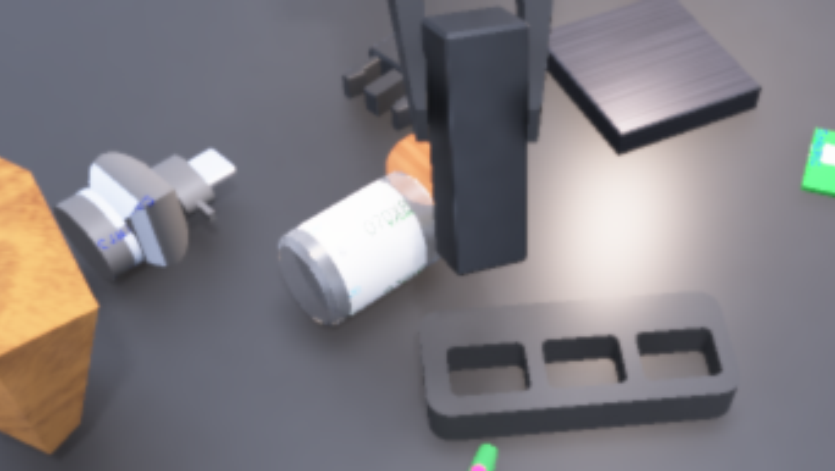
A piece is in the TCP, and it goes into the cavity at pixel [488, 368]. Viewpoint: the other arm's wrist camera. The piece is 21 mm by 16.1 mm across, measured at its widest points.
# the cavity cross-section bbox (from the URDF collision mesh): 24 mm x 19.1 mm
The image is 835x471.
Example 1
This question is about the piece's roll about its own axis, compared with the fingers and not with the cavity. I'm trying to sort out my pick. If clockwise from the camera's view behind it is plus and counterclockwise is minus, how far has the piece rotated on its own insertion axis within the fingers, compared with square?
-21°
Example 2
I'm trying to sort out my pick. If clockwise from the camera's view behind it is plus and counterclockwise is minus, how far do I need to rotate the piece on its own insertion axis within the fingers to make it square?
21°
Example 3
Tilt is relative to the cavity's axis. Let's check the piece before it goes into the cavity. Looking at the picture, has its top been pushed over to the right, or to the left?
Left
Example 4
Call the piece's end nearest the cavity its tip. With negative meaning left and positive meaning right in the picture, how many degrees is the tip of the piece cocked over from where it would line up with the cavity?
2°
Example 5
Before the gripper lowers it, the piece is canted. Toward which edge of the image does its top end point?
Left
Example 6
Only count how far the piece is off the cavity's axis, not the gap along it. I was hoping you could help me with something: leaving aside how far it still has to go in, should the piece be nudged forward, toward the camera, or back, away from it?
forward
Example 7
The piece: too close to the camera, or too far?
Too far
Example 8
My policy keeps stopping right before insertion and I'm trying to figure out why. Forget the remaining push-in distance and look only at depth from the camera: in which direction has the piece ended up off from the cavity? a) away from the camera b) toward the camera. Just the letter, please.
a
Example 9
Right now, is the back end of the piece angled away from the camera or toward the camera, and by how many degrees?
Away from the camera, 16 degrees
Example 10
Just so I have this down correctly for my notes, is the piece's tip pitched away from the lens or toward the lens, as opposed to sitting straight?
Toward
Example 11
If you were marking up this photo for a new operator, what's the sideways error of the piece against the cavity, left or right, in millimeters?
Left, 2.4 mm
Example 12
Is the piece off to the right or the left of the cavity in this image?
The left
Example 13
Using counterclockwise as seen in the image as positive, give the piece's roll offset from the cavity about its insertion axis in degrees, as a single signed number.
17
